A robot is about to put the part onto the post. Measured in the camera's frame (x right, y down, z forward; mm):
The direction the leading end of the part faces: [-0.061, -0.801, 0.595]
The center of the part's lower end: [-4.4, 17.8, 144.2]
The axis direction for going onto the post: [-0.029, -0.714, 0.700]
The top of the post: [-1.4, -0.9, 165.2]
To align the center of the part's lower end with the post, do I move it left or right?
right

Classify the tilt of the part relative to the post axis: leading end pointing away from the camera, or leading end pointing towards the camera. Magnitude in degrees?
towards, 8 degrees

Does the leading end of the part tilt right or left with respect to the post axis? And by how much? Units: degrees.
left, 2 degrees

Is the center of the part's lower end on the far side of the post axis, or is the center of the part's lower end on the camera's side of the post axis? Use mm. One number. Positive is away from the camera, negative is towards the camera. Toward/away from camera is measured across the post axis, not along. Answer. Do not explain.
-2.0
